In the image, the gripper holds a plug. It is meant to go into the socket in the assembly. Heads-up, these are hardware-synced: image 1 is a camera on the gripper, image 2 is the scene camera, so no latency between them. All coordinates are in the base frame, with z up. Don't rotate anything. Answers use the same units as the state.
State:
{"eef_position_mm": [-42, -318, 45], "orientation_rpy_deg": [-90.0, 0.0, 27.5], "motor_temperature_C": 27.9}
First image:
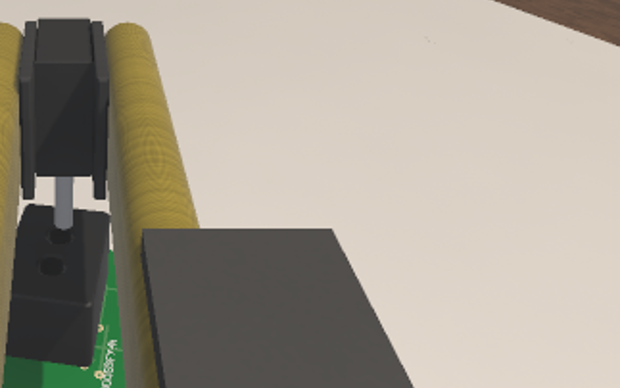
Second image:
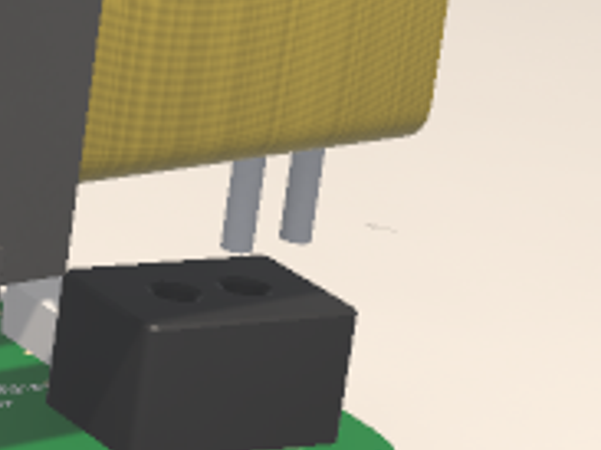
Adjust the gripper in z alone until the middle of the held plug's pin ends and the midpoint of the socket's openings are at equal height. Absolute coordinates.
[-42, -318, 41]
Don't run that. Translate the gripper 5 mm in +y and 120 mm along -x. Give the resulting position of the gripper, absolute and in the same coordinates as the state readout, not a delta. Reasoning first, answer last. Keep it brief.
Now at [-42, -318, 45]
Move by [-120, 5, 0]
x: -42 - 120 = -162
y: -318 + 5 = -313
z: 45 + 0 = 45
Answer: [-162, -313, 45]
